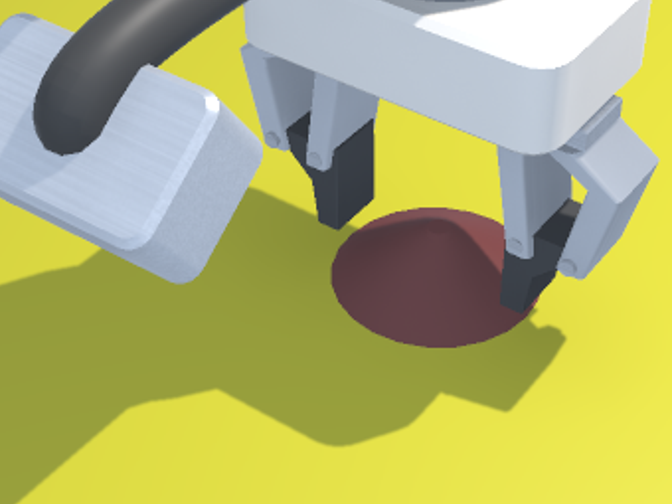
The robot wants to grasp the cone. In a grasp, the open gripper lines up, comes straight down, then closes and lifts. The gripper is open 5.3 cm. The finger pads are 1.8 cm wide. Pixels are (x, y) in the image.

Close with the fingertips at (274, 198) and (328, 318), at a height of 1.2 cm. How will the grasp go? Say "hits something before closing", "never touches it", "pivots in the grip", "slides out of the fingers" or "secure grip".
never touches it
